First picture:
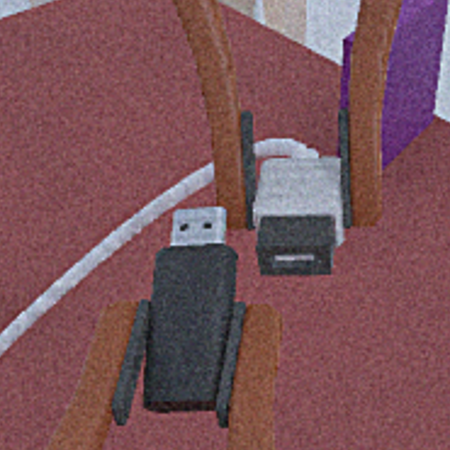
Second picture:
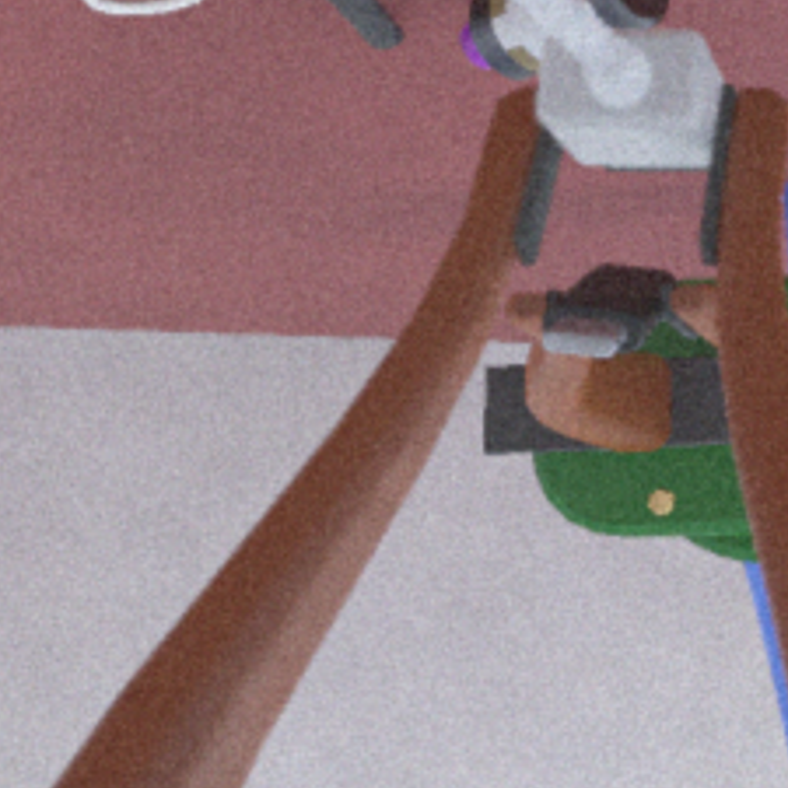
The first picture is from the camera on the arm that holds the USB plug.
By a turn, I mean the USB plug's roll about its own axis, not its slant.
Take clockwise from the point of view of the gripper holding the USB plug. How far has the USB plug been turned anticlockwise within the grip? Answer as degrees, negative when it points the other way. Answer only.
9
